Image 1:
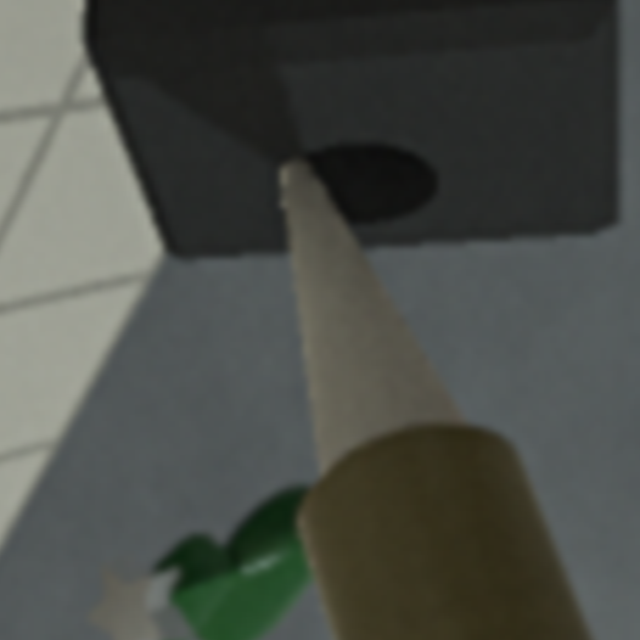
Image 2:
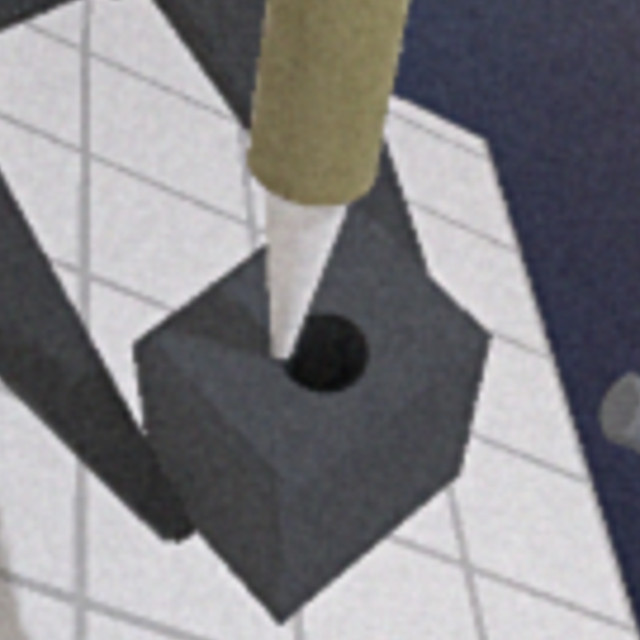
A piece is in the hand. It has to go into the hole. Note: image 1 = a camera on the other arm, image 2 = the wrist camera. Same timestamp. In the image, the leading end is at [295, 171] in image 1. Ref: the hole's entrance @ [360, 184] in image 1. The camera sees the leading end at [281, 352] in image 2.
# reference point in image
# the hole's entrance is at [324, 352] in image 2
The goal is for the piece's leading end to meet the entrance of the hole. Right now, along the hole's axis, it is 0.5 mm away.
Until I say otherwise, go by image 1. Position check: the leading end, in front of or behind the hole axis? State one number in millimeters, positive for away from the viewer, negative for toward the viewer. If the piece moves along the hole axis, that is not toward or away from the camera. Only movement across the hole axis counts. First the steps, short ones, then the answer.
Image 1: leading end at [295, 171], hole at [360, 184]
Image 2: leading end at [281, 352], hole at [324, 352]
Let g be the gap along the axis, d the offset away from image 1's camera, and s the offset to the right in image 1
s ≈ -4.3 mm
In image 1 it looks -0.9 mm out along the axis: 0.85 g + 0.52 d + 0.01 s = -0.9
In image 2 it looks -0.3 mm out along the axis: 0.47 g - 0.7 d + 0.54 s = -0.3
Solving: g = 0.5 mm, d = -2.5 mm
Final answer: -2.5

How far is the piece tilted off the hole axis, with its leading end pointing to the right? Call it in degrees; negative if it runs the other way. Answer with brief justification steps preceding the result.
Leading end at [295, 171]
30 mm back along its center line: [425, 537]
If it were straight, that would be at [287, 599]
The difference has a component of 135.9 px to the right
At about 17.02 px/mm, that's 135.9 / 17.02 = 8.0 mm
Its tail end leans asin(8.0 / 30) = 15° that way, so its leading end points to the left
Final answer: -15

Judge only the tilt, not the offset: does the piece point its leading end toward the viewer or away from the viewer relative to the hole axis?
away

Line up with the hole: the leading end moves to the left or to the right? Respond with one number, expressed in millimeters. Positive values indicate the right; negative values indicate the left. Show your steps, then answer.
Leading end at [295, 171], hole at [360, 184]
Gap along the axis ≈ 0.5 mm
Pushed straight in, it lands at [295, 165]
Its miss has a component of 65.0 px to the left
Scale that way ≈ 15.09 px/mm
Offset = 65.0 / 15.09 = 4.3 mm
Final answer: 4.3
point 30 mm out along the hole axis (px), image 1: [357, 606]
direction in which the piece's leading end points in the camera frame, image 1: [-0.21, -0.79, 0.57]
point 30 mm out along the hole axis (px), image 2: [332, 211]
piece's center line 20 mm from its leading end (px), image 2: [302, 217]
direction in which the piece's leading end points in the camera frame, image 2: [-0.10, 0.76, 0.65]
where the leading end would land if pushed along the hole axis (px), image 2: [281, 354]

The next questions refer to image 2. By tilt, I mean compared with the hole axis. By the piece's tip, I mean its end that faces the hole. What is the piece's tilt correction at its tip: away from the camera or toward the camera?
The tip needs 19° away from the camera.

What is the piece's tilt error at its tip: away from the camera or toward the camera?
The tip is off by 19° toward the camera.
